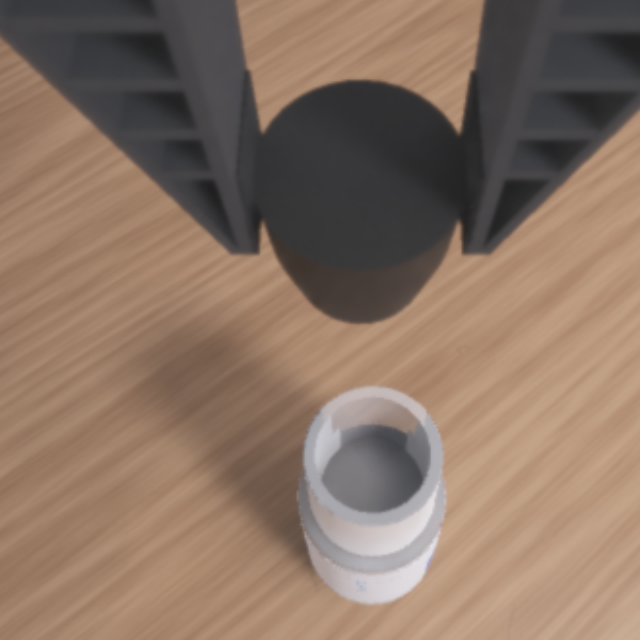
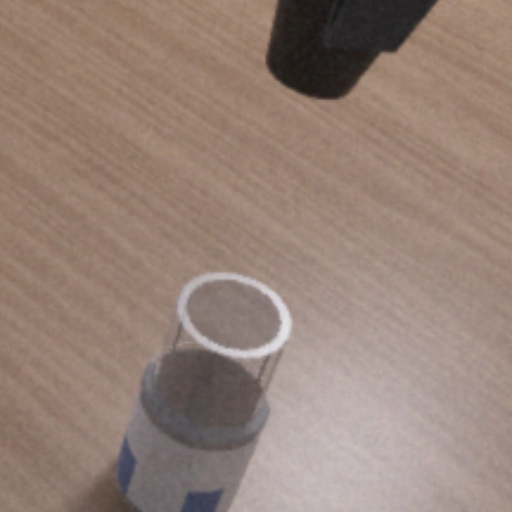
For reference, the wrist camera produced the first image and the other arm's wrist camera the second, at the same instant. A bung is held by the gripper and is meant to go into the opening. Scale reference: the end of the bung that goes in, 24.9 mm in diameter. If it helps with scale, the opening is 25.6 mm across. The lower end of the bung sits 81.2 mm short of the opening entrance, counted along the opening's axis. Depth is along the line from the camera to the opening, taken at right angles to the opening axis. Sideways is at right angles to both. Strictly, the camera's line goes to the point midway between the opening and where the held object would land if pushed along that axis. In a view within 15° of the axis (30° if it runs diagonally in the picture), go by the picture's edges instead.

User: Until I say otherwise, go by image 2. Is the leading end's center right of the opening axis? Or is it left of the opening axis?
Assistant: Left
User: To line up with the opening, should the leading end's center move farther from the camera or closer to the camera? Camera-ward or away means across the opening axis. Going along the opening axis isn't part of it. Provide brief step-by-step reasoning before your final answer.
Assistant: Image 2: leading end at (309, 71), opening at (233, 313)
Image 1: leading end at (360, 260), opening at (372, 452)
Let g be the gap along the axis, d the offset away from image 2's camera, and s the offset to the right in image 2
s ≈ -2.2 mm
In image 2 it looks 55.0 mm out along the axis: 0.71 g + 0.7 d = 55.0
In image 1 it looks -2.5 mm across the axis (right is positive): 0.91 d - 0.41 s = -2.5
Solving: g = 81.2 mm, d = -3.7 mm
Answer: Farther
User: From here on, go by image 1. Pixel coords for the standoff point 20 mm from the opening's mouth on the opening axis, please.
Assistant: (373, 422)
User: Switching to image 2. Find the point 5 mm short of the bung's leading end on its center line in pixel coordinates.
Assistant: (318, 52)
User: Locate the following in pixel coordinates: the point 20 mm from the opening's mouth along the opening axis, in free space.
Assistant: (252, 261)
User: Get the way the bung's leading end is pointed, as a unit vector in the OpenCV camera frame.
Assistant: [-0.19, 0.68, 0.71]
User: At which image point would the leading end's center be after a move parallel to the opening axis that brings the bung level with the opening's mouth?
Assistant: (222, 320)
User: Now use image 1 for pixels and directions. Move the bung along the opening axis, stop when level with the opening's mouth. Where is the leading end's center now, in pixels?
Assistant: (362, 436)
